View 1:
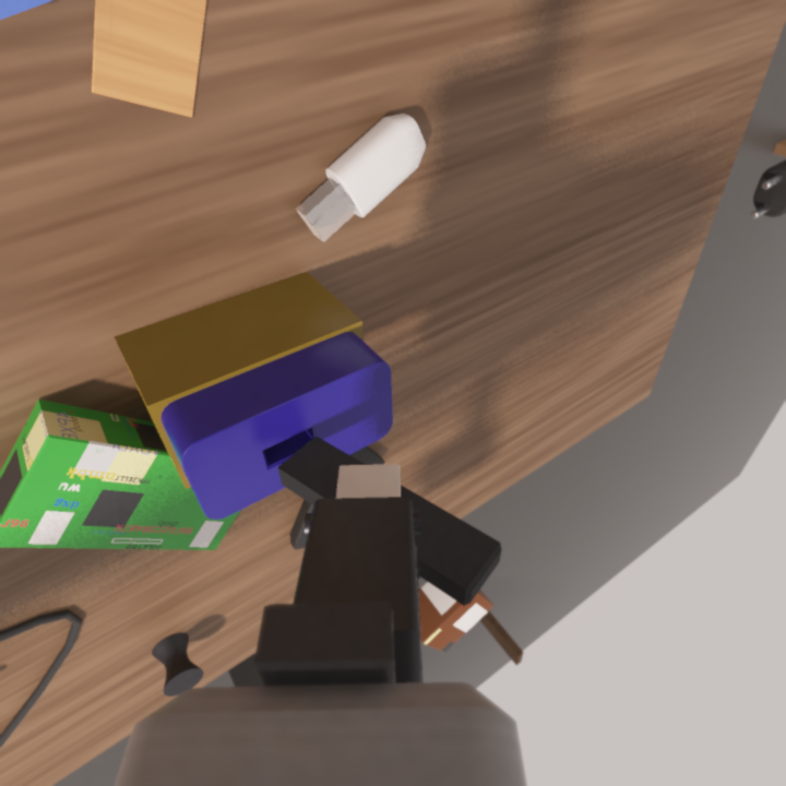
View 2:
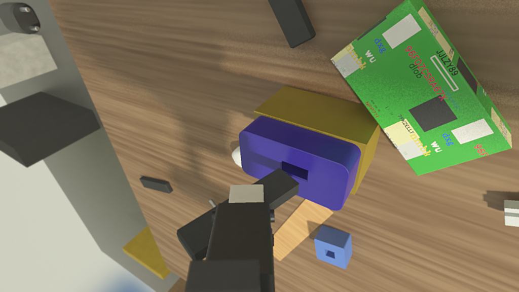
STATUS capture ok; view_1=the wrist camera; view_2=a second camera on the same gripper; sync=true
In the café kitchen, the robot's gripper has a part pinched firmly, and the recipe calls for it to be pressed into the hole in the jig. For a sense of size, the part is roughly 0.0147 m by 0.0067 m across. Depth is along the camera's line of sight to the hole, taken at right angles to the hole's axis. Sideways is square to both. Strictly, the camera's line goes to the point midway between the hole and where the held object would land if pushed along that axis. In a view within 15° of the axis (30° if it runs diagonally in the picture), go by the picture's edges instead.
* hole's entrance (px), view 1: [291, 448]
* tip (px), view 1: [296, 458]
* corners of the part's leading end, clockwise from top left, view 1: [278, 466], [312, 439], [313, 450], [281, 478]
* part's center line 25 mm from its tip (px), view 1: [366, 501]
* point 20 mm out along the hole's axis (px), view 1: [325, 494]
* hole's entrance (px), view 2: [293, 171]
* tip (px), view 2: [290, 179]
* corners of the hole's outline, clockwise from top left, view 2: [281, 161], [307, 171], [306, 181], [280, 171]
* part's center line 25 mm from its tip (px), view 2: [251, 204]
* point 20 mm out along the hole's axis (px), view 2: [274, 195]
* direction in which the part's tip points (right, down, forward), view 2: [0.78, -0.42, 0.47]
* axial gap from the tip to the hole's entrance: 5.3 mm
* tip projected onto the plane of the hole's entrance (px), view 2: [294, 173]
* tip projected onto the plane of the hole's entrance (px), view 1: [288, 446]
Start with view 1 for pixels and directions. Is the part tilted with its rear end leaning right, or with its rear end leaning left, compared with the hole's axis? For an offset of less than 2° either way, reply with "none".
right
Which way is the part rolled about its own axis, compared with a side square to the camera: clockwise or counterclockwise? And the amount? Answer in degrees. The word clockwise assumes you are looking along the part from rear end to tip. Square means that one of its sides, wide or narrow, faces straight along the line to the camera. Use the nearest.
30.3° clockwise
